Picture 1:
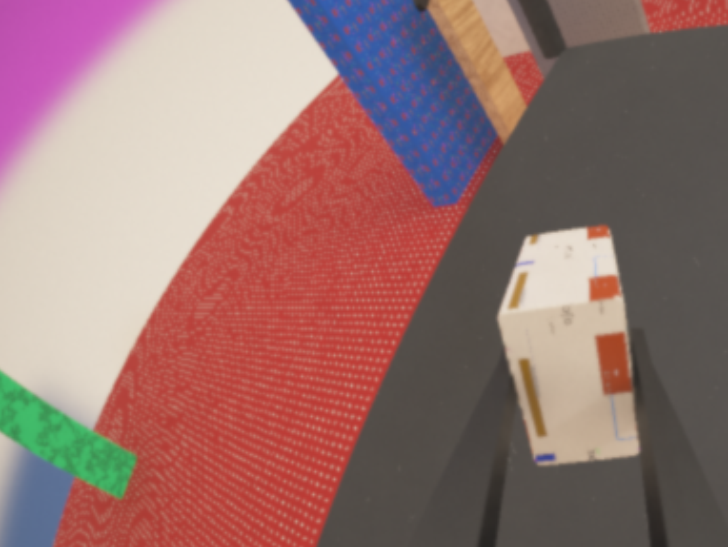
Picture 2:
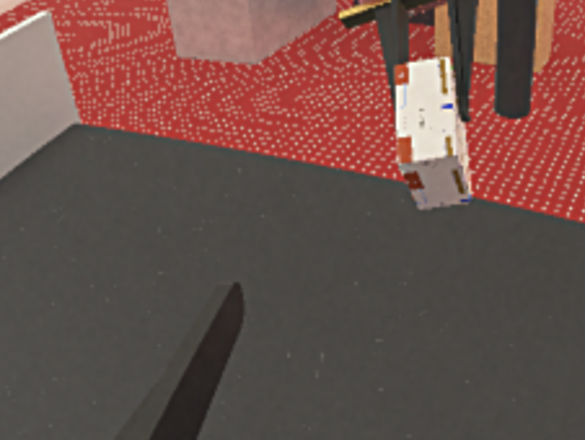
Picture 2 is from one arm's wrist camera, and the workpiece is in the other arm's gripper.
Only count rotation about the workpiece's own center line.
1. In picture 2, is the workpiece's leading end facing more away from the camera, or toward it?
toward

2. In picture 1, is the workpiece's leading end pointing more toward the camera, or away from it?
away

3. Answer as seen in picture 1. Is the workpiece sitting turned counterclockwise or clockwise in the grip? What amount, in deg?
counterclockwise, 9°

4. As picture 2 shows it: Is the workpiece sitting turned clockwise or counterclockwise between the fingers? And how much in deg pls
clockwise, 9°

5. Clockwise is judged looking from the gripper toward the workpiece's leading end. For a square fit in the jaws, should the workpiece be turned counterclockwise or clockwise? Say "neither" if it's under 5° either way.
clockwise
